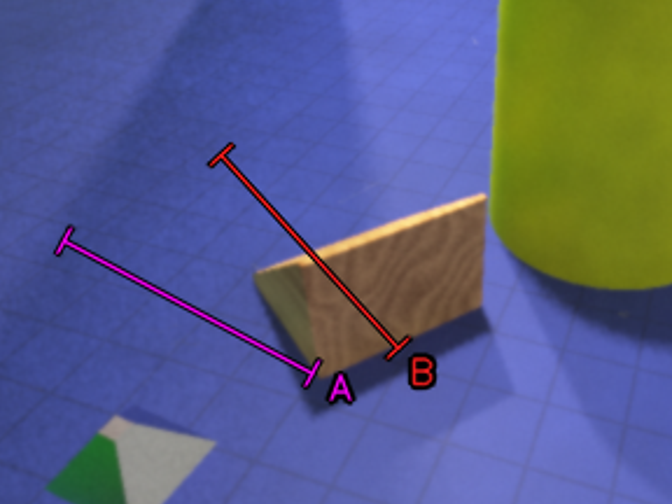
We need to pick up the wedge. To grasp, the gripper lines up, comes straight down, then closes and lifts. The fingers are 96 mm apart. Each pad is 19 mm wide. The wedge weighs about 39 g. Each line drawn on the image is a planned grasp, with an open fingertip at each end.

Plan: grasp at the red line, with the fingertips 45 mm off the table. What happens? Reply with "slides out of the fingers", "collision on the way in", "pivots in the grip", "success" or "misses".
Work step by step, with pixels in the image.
Open fingertips: (221, 155) and (398, 348)
Way in: clear.
Between the pads: nothing. They close 4 mm short of it.
Answer: misses
